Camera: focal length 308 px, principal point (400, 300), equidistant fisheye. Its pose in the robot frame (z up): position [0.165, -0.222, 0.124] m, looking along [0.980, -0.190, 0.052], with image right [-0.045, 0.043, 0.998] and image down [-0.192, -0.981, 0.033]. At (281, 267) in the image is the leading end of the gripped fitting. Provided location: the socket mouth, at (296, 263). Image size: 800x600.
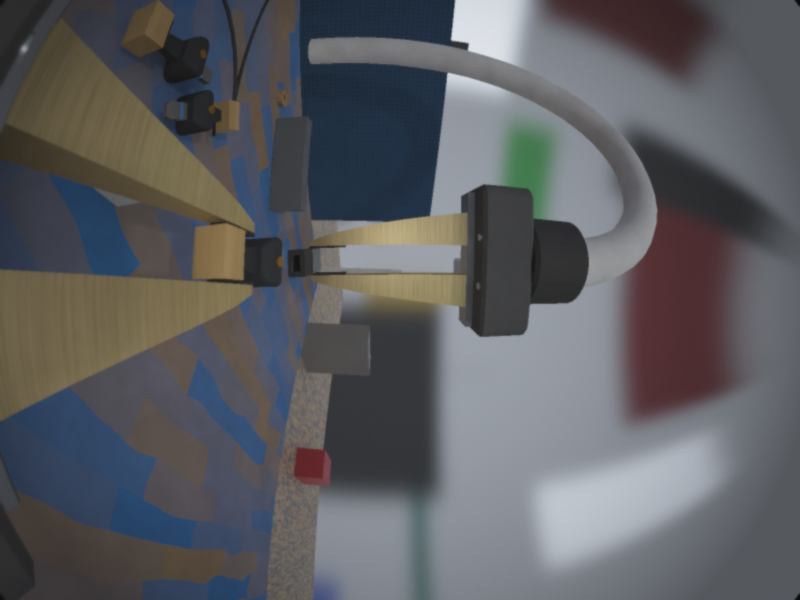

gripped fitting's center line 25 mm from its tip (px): (262, 263)
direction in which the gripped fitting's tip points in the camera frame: [0.03, -0.02, 1.00]
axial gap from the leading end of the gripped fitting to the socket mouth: 2.50 cm
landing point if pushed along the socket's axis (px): (295, 263)
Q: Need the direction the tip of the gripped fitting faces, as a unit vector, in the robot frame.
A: [0.98, -0.17, 0.08]
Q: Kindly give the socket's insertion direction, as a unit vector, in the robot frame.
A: [1.00, 0.00, 0.05]
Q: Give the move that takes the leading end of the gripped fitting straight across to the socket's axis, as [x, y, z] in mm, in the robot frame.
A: [0.0, 0.3, 0.5]
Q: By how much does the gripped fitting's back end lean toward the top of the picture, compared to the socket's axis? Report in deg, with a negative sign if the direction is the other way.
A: 10.0
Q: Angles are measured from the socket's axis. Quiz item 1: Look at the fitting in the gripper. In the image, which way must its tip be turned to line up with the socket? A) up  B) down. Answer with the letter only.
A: A
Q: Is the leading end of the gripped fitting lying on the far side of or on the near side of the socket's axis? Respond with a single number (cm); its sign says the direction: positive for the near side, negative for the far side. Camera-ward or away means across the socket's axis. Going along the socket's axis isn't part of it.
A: -0.05
